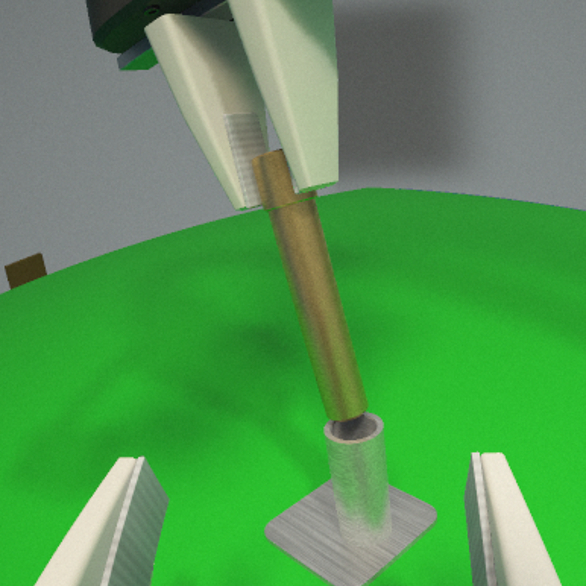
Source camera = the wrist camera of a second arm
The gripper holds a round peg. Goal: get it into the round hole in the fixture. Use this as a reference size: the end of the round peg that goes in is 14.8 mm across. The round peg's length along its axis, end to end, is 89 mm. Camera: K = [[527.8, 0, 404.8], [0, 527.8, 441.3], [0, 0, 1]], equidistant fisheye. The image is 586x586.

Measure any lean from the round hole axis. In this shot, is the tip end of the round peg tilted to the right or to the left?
It's tilted to the right.
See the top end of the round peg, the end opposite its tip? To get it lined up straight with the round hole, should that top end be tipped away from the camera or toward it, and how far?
Toward the camera, 7 degrees.
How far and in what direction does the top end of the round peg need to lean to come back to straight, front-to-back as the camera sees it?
7° toward the camera
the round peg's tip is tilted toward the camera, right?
yes
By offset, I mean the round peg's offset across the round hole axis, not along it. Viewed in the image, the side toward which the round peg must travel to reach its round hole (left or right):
Right
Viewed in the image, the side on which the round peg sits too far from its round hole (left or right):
Left
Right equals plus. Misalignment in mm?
-1 mm
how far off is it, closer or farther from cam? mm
farther, 5 mm
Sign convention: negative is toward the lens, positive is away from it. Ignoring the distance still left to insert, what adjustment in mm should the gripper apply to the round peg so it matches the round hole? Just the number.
-5
